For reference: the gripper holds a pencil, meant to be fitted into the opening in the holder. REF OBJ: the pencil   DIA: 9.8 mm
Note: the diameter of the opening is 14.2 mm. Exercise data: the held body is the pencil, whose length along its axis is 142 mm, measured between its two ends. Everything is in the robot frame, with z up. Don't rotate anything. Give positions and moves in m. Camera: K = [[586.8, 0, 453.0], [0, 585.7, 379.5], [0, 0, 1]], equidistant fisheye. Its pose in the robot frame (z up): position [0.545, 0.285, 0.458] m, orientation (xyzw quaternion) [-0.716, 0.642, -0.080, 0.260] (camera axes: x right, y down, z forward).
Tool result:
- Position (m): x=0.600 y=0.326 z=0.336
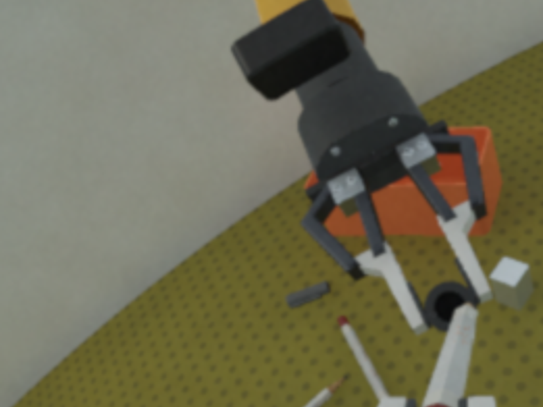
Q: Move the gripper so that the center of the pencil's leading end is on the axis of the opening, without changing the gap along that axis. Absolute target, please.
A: x=0.597 y=0.334 z=0.337
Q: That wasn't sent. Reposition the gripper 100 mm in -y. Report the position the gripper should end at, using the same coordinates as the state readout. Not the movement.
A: x=0.600 y=0.226 z=0.336
